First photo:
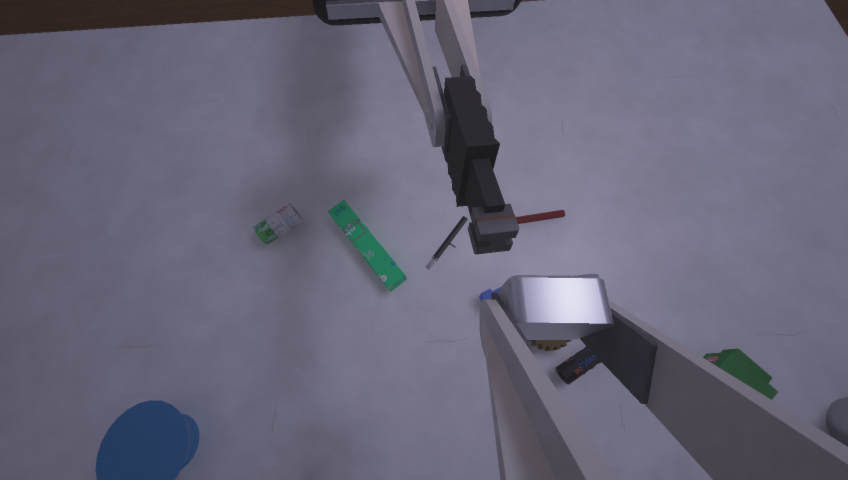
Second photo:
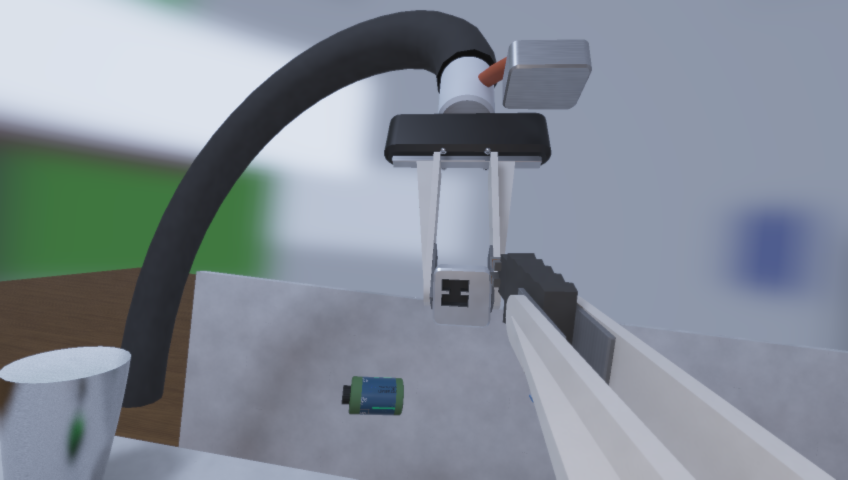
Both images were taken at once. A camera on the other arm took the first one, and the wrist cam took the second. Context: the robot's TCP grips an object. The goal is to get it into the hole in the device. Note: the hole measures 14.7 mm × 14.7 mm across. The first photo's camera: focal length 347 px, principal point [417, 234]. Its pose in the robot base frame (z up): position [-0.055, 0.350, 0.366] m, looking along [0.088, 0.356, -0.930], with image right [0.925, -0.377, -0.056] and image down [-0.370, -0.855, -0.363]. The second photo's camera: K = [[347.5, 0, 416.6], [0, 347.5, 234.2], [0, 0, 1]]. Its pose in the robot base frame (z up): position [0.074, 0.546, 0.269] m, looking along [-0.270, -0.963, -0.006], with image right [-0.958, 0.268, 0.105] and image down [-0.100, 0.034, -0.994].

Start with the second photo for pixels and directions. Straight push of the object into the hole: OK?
No. Swing the object's rear end 8° left and 8° up in the image, pivoting on its tip. Move the object 24.8 mm left and 16.4 mm down in the image. Then push it straight in.
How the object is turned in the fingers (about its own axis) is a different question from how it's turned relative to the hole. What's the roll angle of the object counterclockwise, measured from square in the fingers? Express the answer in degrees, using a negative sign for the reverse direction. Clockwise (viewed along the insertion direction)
0
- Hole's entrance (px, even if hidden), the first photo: [554, 286]
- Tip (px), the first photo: [496, 243]
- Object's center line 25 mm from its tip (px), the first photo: [479, 187]
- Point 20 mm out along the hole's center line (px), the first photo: [546, 237]
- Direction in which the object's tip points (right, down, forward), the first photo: [0.14, 0.83, -0.55]
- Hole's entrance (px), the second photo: [455, 293]
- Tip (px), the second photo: [501, 268]
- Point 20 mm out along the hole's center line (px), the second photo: [454, 302]
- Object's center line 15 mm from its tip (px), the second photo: [509, 277]
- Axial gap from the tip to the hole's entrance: 9.8 mm
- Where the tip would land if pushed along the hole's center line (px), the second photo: [499, 265]
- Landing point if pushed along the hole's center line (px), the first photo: [499, 270]
